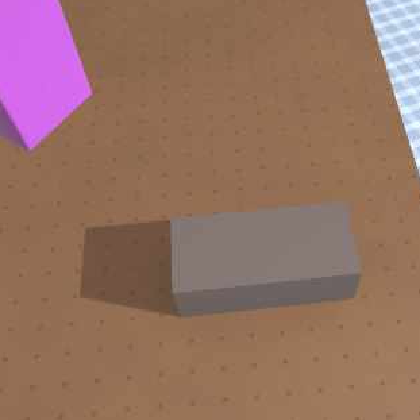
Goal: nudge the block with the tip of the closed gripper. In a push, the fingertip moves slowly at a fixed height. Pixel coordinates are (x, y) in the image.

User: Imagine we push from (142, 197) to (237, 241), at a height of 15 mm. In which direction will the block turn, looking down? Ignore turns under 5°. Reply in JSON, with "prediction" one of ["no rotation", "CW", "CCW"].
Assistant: {"prediction": "CCW"}
